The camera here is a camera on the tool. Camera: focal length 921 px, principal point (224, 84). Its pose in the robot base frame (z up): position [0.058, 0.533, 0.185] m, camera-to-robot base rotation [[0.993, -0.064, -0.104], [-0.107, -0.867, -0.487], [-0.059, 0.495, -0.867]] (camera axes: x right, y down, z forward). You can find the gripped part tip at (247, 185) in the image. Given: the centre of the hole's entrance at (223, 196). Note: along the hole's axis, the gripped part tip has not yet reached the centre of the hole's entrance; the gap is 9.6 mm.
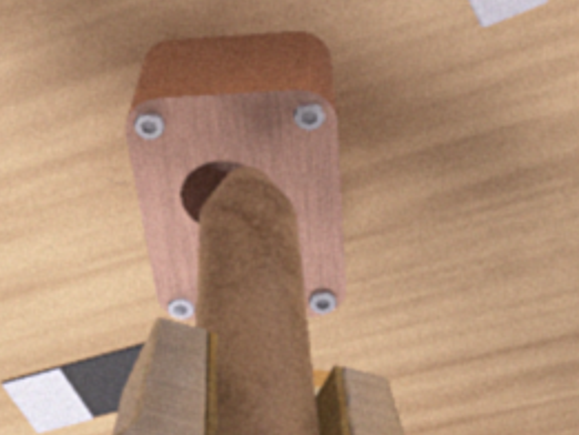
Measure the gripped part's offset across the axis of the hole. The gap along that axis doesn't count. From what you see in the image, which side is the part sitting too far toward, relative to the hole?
The right
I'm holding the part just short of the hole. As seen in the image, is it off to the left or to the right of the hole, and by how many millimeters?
To the right, 4.6 mm
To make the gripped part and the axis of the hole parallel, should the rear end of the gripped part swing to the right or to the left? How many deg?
3° left
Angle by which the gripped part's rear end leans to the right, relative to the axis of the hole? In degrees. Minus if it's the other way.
3
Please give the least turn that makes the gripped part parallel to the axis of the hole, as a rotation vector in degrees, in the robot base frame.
[-2, -3, 0]
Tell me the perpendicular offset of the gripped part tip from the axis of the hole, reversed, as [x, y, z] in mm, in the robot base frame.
[-6.3, -9.5, 0.0]
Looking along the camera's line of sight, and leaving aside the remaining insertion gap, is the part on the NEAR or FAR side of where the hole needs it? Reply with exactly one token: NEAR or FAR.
NEAR
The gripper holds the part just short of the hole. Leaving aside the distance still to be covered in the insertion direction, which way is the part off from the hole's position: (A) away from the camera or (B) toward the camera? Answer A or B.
B
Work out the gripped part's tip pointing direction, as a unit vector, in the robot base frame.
[-0.05, 0.03, -1.00]
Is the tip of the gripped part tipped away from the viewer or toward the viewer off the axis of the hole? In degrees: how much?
1° toward
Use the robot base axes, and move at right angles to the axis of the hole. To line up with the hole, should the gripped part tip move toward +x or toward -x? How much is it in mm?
6.3 mm -x
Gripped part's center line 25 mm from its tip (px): (249, 272)
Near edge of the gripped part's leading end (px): (249, 166)
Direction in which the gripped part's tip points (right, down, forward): [0.00, -0.51, 0.86]
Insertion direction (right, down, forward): [0.06, -0.49, 0.87]
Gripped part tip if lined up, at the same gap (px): (220, 225)
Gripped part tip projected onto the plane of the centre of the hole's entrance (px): (248, 158)
